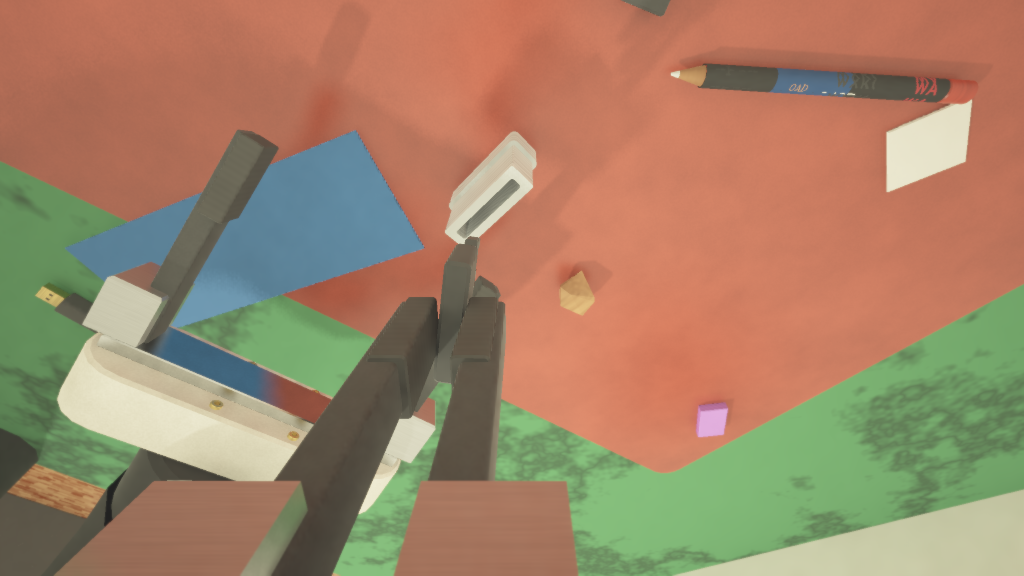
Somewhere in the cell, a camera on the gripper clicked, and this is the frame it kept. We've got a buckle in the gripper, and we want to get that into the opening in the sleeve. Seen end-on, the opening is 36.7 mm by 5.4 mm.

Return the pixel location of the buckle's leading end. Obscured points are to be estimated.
(469, 276)

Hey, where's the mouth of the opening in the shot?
(487, 210)

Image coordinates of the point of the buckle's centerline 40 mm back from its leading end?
(454, 317)

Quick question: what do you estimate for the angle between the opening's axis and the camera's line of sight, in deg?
27°

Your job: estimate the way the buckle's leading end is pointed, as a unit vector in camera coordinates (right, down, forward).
[0.00, -0.36, 0.93]

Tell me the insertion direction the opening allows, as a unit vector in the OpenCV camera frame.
[0.00, -0.61, 0.79]

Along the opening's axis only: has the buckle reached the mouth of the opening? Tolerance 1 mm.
No

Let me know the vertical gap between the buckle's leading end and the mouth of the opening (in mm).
31 mm

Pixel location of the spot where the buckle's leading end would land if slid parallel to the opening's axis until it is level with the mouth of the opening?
(477, 237)

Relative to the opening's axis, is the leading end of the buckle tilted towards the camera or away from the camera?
Away

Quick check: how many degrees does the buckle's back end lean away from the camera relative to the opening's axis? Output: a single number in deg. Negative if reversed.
-16

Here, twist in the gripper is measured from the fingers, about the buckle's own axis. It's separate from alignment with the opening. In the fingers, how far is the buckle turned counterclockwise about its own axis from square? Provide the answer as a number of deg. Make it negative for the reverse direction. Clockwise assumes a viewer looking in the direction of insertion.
-9

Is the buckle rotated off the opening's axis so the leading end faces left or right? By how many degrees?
Right, 3°

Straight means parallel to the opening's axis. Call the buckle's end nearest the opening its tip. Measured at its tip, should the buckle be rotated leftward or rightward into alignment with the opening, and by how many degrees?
Leftward, 3°

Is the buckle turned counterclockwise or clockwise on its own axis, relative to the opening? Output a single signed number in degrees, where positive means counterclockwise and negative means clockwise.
36

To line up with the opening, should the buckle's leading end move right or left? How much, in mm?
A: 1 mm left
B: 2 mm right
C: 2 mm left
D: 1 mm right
B

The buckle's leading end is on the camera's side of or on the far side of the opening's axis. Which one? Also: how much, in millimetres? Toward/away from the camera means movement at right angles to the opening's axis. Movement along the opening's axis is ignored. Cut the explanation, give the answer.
Far side, 14 mm
